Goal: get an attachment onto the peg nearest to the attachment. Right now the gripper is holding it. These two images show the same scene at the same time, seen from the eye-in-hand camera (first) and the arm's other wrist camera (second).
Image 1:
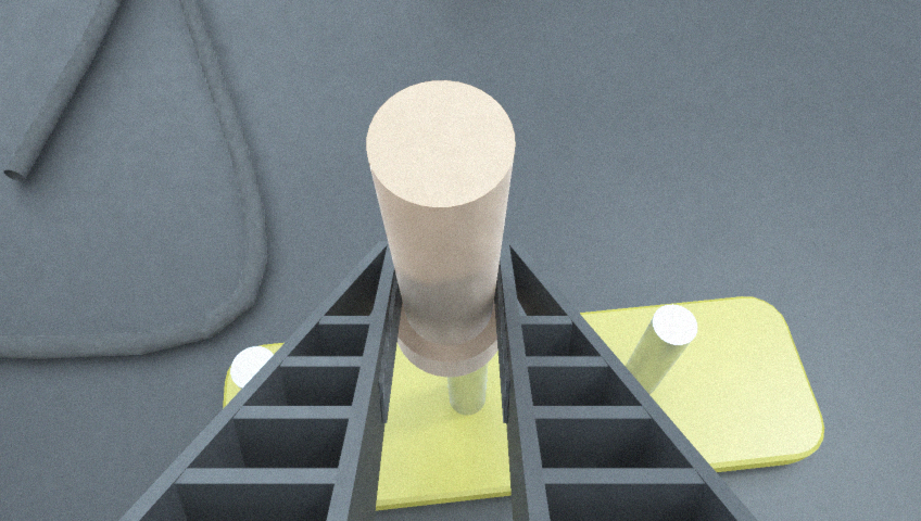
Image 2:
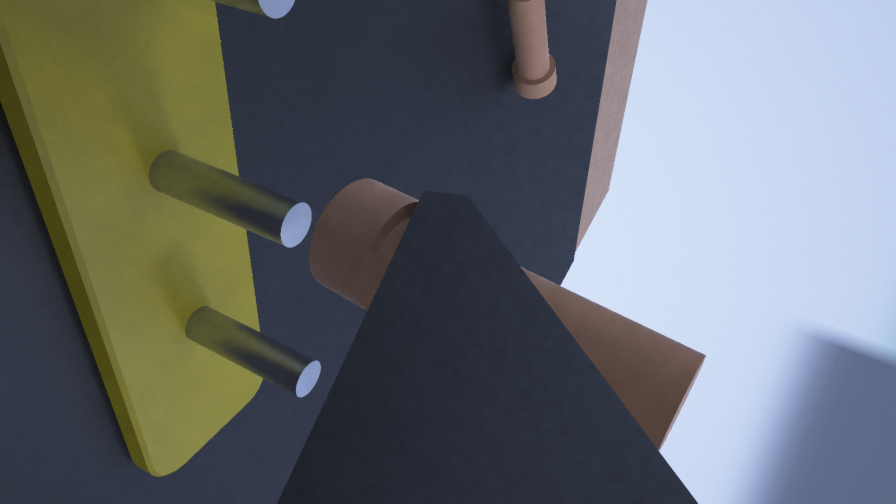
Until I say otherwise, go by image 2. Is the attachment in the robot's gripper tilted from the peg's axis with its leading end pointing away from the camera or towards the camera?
away

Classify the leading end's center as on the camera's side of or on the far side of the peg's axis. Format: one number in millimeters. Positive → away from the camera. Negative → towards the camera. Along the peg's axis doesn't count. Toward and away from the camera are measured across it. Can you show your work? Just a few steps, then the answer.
Image 2: leading end at [349, 232], peg at [296, 225]
Image 1: leading end at [449, 322], peg at [467, 345]
Let g be the gap along the axis, d the offset away from image 2's camera, and s the offset downward in image 2
s ≈ -2.3 mm
In image 2 it looks 8.8 mm out along the axis: 0.84 g + 0.54 d + 0.01 s = 8.8
In image 1 it looks -3.2 mm across the axis (right is positive): 0.6 d + 0.8 s = -3.2
Solving: g = 12.0 mm, d = -2.3 mm
Final answer: -2.3
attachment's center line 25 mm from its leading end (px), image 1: [447, 271]
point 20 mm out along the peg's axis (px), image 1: [466, 301]
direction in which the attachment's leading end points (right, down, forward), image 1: [0.00, 0.39, 0.92]
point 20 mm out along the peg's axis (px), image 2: [388, 263]
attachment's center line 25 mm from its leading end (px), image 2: [468, 294]
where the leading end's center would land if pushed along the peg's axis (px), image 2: [295, 210]
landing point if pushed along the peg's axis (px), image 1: [451, 347]

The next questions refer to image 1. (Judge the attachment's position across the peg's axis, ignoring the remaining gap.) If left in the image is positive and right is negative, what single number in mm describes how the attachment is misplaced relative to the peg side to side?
+3.2 mm

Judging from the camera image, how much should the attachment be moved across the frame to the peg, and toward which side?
3.2 mm toward the right
